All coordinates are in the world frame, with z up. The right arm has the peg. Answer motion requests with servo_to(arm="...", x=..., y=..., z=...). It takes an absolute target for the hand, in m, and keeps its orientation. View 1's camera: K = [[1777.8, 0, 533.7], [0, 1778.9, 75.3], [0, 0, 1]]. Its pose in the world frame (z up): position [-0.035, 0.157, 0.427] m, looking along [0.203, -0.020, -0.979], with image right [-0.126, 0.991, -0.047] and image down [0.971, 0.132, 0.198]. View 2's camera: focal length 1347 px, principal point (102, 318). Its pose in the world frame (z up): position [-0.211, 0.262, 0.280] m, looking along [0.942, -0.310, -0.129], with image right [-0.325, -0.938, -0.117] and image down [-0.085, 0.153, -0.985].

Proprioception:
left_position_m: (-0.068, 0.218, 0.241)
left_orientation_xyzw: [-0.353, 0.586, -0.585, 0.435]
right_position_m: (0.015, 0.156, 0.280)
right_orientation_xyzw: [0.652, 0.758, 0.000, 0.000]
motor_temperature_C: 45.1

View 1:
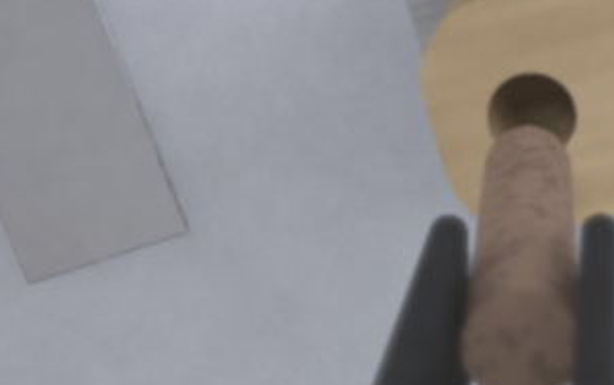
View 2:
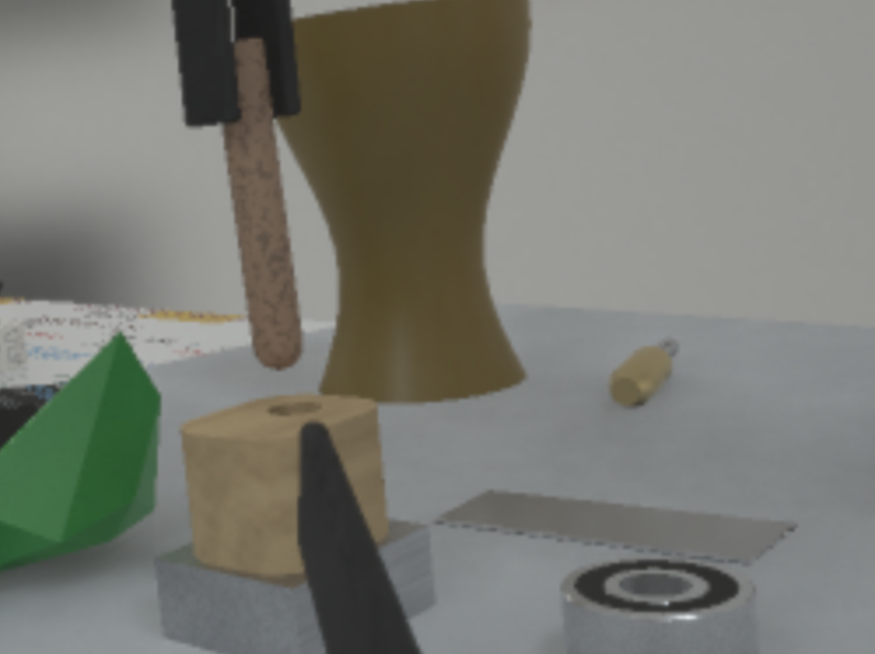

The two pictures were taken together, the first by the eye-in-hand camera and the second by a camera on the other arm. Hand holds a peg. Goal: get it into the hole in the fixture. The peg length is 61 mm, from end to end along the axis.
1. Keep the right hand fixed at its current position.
servo_to(arm="right", x=0.015, y=0.156, z=0.280)
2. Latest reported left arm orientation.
[-0.353, 0.586, -0.585, 0.435]
